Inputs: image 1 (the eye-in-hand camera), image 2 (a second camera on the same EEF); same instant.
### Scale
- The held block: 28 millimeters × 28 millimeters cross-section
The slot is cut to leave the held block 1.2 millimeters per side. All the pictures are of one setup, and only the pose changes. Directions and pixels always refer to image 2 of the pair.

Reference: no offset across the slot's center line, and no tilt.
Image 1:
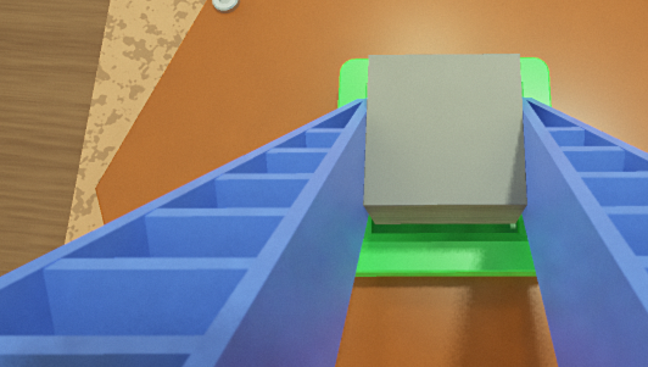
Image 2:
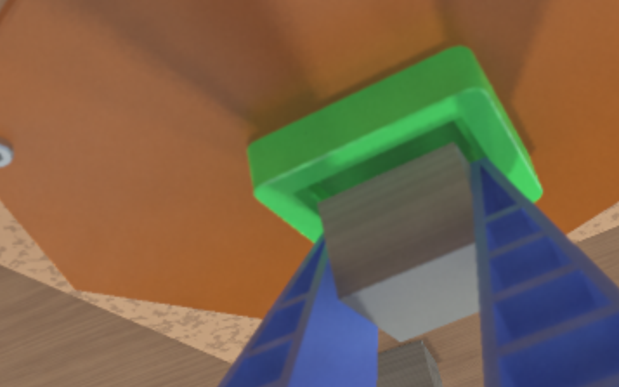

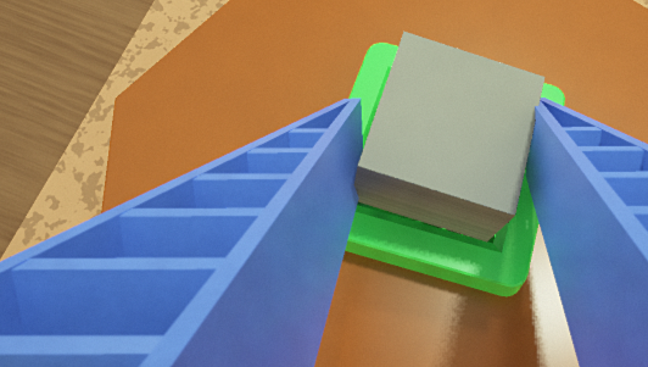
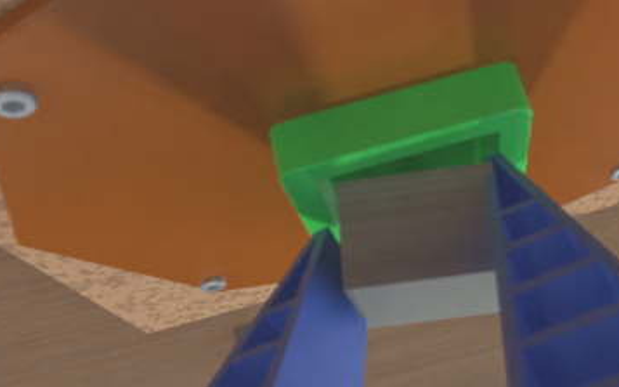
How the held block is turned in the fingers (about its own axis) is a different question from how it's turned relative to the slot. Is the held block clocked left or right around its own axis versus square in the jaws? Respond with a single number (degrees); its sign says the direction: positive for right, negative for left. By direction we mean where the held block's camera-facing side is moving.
15

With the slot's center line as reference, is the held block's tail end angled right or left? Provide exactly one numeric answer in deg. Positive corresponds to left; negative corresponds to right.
9

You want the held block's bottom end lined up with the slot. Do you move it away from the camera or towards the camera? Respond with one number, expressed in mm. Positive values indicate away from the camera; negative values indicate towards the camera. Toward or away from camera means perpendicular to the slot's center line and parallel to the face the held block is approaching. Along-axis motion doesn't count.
2.3

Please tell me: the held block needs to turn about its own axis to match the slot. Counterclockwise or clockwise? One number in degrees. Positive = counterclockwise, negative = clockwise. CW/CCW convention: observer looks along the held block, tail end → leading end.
-1

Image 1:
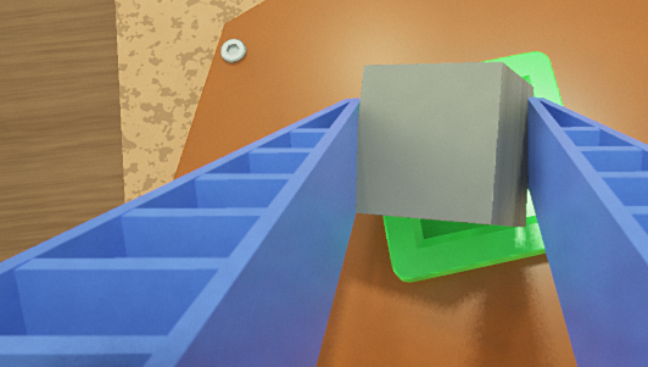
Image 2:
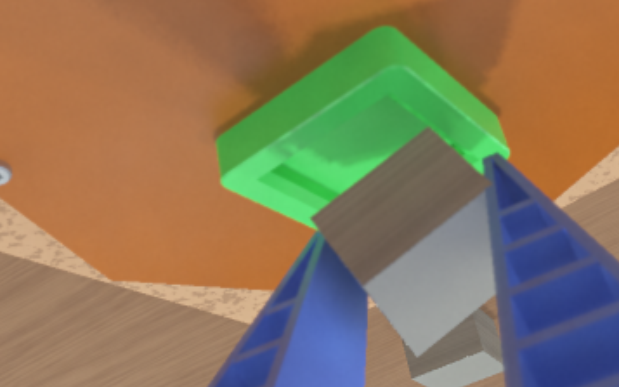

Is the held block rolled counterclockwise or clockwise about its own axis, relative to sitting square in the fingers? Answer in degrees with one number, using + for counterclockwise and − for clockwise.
-6

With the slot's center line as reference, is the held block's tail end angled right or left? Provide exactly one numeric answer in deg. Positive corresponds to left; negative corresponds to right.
-21

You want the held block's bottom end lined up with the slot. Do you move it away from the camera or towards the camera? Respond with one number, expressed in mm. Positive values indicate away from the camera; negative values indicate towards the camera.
3.4

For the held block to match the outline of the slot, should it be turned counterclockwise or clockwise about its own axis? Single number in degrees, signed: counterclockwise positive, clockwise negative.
19
